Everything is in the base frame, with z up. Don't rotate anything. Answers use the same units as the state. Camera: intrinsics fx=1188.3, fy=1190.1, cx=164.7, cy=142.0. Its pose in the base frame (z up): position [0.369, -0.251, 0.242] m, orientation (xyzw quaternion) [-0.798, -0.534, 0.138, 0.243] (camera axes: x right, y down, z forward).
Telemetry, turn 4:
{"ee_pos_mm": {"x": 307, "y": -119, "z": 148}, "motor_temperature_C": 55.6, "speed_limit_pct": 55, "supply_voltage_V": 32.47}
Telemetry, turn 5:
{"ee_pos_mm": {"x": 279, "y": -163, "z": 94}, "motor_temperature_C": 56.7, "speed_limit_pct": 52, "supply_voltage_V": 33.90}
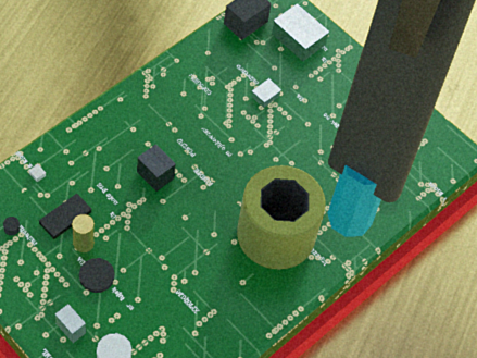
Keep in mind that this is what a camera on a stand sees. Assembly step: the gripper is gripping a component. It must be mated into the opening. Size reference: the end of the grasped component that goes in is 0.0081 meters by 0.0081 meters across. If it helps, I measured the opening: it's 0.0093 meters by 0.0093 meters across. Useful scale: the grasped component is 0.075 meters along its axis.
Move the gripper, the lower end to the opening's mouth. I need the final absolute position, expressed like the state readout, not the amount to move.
{"x": 266, "y": -169, "z": 84}

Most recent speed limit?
52%
